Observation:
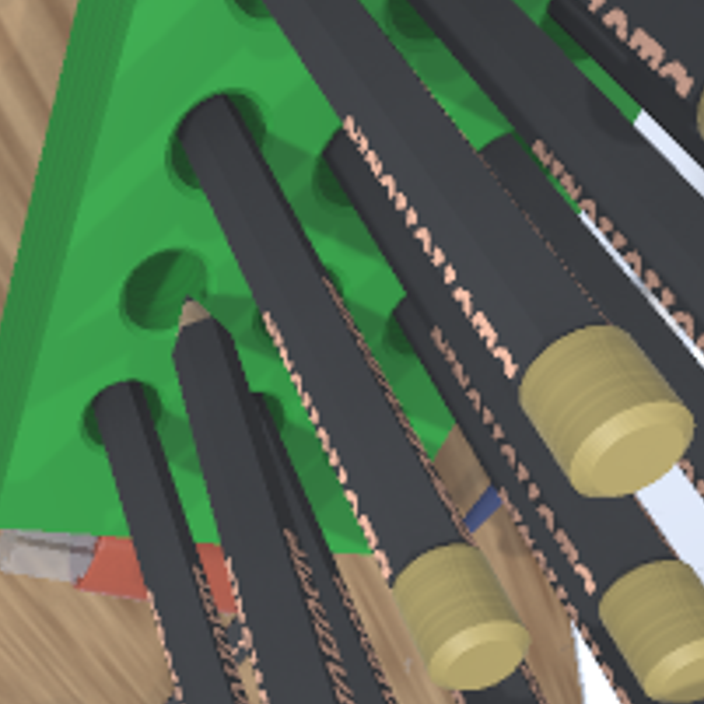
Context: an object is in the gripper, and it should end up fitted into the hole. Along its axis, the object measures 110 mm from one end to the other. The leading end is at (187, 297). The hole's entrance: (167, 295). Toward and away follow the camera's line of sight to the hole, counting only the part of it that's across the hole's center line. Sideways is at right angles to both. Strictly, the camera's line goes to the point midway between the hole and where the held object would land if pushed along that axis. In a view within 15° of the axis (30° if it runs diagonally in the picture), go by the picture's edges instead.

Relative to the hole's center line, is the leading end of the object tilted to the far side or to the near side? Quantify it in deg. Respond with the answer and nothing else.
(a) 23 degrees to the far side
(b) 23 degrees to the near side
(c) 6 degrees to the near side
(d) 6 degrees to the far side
d
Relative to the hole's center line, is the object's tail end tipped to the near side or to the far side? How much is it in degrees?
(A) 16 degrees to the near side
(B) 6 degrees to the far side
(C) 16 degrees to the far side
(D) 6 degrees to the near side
D
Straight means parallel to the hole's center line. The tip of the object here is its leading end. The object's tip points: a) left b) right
b
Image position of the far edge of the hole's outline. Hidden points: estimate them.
(181, 328)
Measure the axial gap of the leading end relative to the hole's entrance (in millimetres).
1.2
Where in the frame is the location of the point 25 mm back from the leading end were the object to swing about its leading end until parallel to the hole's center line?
(232, 407)
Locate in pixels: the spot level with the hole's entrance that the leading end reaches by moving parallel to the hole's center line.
(185, 293)
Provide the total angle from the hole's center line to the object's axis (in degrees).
7
